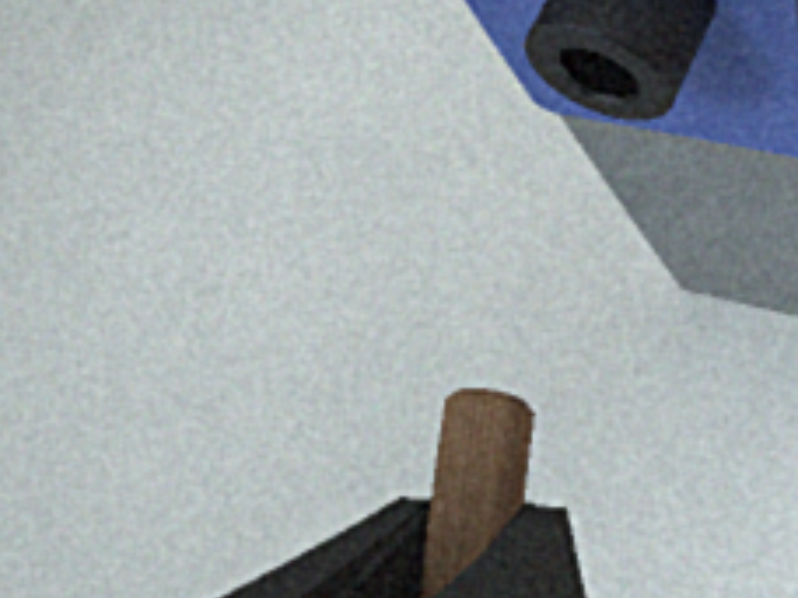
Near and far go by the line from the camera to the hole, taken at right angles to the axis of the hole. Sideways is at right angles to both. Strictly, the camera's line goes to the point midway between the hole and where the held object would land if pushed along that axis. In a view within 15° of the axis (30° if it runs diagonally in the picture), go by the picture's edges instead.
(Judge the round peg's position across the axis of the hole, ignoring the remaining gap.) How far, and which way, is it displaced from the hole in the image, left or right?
3 mm right
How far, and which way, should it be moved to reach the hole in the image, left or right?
3 mm left
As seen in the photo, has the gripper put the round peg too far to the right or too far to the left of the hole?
It has put it too far to the right.
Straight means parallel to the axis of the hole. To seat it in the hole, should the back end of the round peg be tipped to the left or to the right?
left
